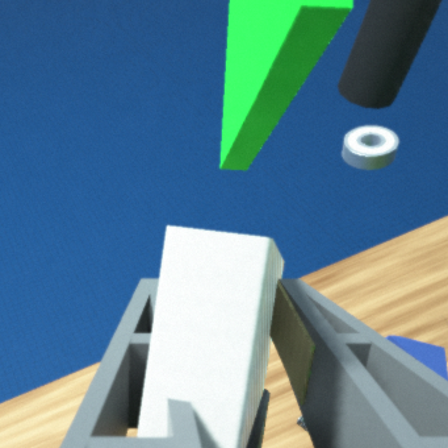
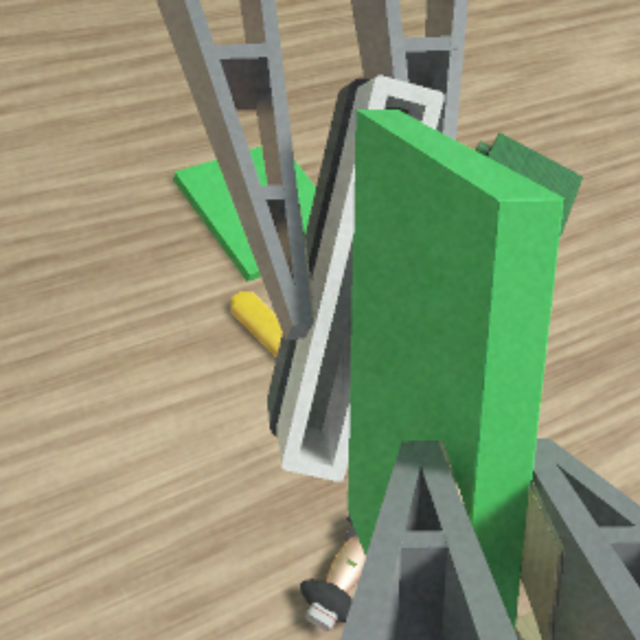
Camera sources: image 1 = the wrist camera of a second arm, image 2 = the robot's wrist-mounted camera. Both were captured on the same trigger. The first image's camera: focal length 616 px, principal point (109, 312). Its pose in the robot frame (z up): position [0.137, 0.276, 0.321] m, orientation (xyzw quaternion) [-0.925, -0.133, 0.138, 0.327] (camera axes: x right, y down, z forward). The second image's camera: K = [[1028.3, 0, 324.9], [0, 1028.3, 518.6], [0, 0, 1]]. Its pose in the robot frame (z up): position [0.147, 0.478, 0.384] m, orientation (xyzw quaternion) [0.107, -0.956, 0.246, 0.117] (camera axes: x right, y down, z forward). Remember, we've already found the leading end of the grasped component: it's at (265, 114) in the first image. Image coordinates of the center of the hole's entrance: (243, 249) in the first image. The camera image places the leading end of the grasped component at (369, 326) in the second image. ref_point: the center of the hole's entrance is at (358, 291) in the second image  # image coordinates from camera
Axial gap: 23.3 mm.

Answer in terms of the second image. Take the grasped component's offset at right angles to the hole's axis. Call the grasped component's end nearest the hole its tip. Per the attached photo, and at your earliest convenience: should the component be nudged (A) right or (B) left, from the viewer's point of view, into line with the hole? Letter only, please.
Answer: A
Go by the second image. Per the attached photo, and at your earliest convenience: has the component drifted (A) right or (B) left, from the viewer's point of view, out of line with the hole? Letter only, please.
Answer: B
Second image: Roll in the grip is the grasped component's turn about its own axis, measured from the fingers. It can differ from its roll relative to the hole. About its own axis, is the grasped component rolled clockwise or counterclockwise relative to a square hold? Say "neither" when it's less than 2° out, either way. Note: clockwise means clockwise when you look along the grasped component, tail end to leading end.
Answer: neither
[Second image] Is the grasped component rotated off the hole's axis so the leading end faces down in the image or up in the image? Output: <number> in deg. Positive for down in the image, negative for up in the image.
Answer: -8.1
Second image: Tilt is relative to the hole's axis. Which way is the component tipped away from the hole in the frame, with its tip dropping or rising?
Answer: rising
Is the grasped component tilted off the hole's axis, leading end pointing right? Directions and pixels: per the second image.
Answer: no
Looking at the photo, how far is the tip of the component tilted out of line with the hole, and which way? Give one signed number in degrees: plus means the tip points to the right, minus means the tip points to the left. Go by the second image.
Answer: -4.2°
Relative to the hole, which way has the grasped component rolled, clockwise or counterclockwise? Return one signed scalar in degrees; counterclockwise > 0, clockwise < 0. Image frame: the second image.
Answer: 14.3
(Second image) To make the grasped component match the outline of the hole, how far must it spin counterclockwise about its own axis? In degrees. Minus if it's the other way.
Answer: -14.3
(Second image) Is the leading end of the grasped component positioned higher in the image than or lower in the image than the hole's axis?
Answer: lower
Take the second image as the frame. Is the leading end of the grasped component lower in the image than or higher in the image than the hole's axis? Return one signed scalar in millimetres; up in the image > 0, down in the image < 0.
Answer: -2.7
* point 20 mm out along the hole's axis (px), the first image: (261, 129)
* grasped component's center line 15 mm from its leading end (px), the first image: (270, 28)
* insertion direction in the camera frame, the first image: [-0.14, 0.99, 0.08]
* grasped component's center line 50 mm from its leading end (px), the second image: (450, 454)
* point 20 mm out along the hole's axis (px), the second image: (371, 306)
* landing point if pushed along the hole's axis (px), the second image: (354, 306)
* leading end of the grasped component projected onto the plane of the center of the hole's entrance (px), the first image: (244, 250)
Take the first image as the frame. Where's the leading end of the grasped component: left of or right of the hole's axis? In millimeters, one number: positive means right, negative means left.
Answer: 0.3
